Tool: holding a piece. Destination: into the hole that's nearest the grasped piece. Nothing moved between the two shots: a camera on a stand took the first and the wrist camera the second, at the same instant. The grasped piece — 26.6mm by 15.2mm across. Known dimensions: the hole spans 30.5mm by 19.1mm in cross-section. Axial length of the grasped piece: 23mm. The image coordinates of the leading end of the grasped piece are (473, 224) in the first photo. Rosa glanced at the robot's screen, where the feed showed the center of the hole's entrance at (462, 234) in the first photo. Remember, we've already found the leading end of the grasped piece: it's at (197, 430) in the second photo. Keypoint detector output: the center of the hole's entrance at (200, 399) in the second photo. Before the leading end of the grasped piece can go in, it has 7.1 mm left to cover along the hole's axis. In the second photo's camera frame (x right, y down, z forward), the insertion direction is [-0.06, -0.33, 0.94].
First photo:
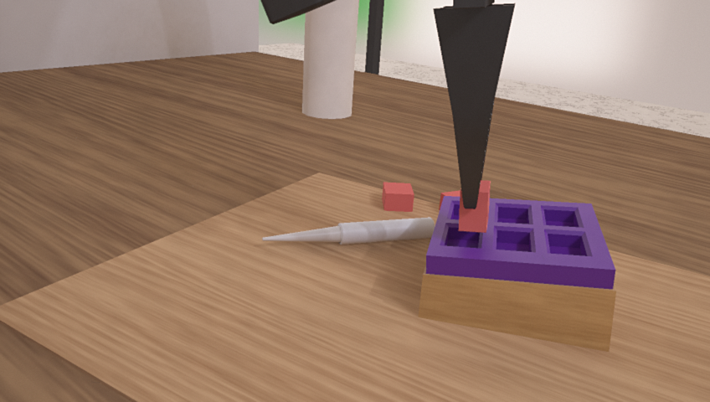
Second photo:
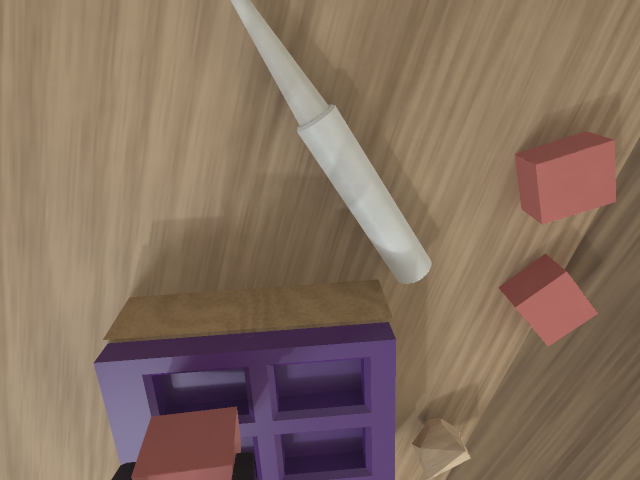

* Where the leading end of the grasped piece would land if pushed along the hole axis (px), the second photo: (201, 414)

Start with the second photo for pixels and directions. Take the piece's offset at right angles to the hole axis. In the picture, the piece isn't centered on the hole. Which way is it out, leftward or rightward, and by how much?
Rightward, 2 mm

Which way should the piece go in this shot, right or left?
It should go left.
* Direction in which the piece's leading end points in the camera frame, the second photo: [-0.13, -0.32, 0.94]
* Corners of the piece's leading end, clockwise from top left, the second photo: (151, 416), (236, 406), (241, 443), (158, 453)
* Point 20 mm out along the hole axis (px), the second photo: (186, 445)

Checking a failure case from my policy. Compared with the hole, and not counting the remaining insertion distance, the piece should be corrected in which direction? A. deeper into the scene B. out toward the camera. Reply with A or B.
B
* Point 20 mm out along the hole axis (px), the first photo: (463, 202)
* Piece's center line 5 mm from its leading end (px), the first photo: (474, 216)

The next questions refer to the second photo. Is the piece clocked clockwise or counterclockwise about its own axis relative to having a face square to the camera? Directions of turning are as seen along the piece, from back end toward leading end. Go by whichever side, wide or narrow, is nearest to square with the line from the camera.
Counterclockwise

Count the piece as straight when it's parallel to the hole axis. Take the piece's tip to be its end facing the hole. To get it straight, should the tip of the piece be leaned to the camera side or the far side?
Lean it 2° to the camera side.
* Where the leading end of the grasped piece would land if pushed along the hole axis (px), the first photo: (473, 235)
